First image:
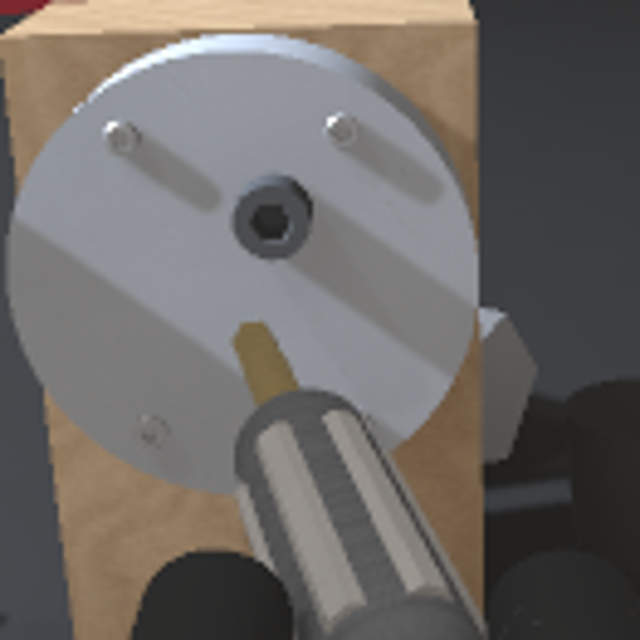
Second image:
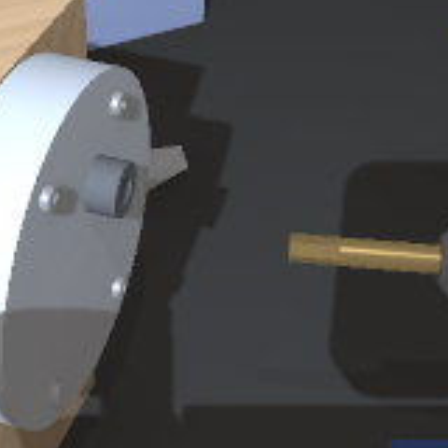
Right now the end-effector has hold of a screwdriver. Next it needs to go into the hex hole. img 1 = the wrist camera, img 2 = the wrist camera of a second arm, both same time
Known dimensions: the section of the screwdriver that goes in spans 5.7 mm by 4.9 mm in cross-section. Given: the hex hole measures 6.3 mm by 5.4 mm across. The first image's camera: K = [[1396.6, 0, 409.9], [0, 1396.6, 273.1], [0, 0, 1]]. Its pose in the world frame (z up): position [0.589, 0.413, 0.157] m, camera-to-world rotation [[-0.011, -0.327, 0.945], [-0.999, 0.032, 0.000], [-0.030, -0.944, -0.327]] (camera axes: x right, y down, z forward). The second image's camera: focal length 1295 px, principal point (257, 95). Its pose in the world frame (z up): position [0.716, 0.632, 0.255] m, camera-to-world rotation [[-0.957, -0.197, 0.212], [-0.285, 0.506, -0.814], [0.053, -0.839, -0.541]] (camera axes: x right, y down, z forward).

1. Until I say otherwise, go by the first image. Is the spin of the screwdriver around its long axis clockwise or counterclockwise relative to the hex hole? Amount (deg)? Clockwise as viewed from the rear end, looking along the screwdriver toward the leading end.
Unclear from this view: probably between 10° clockwise and 21° counterclockwise. I'd look again from closer, or from another side.

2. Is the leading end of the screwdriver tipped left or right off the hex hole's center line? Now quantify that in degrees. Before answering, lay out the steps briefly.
Leading end at (252, 338)
50 mm back along its center line: (335, 527)
If it were straight, that would be at (203, 528)
The difference has a component of 127.2 px right
At about 10.18 px/mm, that's 127.2 / 10.18 = 12.5 mm
Its rear end leans asin(12.5 / 50) = 14° that way, so its leading end points left
Answer: 14° left

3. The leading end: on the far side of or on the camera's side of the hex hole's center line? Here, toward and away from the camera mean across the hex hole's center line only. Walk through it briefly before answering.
The first image: leading end at (252, 338), hex hole at (271, 223)
The second image: leading end at (288, 247), hex hole at (125, 190)
Let g be the gap along the axis, d the offset away from the first image's camera, and s the offset to the right in the first image
s ≈ 1.7 mm
In the first image it looks 15.2 mm out along the axis: 0.3 g + 0.95 d - 0.01 s = 15.2
In the second image it looks 34.3 mm out along the axis: 0.96 g + 0.11 d + 0.27 s = 34.3
Solving: g = 34.7 mm, d = 5.1 mm
Answer: Far side

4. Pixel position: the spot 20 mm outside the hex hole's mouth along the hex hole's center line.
(259, 265)

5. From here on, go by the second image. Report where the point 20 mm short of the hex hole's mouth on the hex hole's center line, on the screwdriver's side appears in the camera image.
(219, 211)

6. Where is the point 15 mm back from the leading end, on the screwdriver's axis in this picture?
(363, 253)

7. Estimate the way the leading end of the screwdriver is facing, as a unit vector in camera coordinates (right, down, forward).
[-1.00, -0.08, -0.02]

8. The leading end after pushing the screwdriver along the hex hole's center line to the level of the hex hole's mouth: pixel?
(126, 209)

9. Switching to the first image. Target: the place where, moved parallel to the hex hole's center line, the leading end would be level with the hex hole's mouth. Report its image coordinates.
(274, 255)

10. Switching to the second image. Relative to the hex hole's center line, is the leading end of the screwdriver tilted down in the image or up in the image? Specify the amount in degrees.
8° down

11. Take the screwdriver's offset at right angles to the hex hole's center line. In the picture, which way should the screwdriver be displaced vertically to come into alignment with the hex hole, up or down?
Up

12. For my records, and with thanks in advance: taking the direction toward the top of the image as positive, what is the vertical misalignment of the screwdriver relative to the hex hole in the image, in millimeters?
-3.9 mm
